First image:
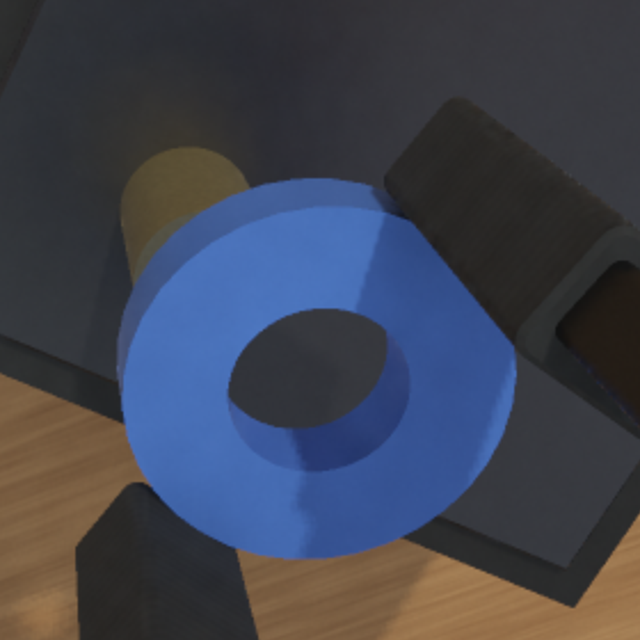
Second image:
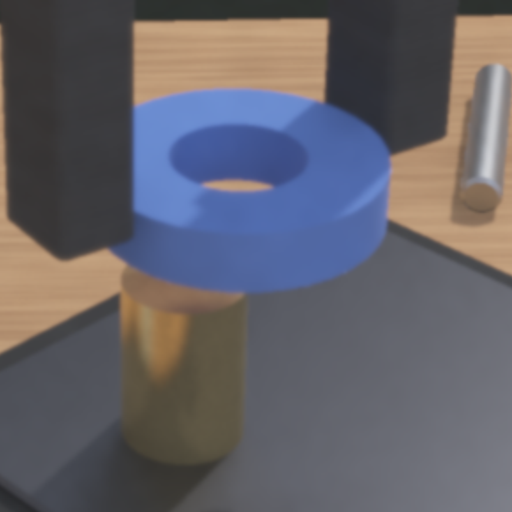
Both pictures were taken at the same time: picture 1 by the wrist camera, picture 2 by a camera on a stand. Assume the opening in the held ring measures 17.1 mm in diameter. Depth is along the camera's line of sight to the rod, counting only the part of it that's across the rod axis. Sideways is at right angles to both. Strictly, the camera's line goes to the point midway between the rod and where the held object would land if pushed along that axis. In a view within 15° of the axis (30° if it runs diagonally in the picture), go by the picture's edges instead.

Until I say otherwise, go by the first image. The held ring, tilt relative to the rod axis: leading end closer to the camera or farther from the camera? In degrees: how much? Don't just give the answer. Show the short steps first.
If it were straight, the held ring would be seen about 28° from end-on
It's seen about 28° from end-on
Its back end leans 28 - 28 = 0°
Answer: 0°
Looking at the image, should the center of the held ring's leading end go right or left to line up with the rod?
Left
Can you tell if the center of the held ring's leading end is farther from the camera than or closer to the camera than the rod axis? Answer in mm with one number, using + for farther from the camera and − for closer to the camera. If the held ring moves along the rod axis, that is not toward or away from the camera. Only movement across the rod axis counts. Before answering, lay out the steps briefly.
The first image: leading end at (301, 352), rod at (210, 282)
The second image: leading end at (236, 214), rod at (184, 279)
Let g be the gap along the axis, d the offset away from the first image's camera, and s the offset to the right in the first image
s ≈ 6.1 mm
In the first image it looks 9.4 mm out along the axis: 0.4 g + 0.92 d - 0.05 s = 9.4
In the second image it looks 8.3 mm out along the axis: 0.85 g - 0.53 d + 0.03 s = 8.3
Solving: g = 12.7 mm, d = 5.0 mm
Answer: 5.0
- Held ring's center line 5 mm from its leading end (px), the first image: (311, 376)
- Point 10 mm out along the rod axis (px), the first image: (222, 320)
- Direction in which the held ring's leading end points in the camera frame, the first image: [-0.01, -0.33, 0.94]
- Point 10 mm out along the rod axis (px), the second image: (185, 213)
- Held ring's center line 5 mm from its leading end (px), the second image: (237, 179)
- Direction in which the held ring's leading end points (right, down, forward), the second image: [0.04, 0.88, 0.47]
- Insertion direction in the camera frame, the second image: [0.04, 0.89, 0.46]
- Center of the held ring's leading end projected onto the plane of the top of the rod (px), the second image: (233, 300)
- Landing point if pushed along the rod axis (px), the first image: (278, 302)
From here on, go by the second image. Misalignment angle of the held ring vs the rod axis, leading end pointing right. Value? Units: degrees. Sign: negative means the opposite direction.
0
